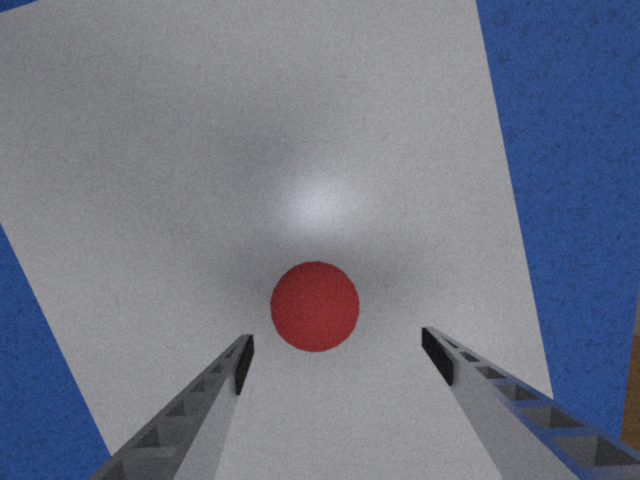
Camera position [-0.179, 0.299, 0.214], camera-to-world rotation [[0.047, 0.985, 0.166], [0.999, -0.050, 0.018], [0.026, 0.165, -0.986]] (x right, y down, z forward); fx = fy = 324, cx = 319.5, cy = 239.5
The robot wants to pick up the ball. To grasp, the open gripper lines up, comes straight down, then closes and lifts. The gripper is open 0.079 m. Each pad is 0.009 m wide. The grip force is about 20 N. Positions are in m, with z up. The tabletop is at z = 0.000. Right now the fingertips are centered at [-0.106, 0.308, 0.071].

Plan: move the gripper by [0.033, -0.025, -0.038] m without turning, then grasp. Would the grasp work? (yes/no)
no

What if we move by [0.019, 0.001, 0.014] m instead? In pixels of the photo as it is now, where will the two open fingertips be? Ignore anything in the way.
[253, 398] and [432, 390]

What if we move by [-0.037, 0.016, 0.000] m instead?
[283, 263] and [456, 257]

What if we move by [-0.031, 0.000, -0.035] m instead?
[260, 261] and [400, 256]
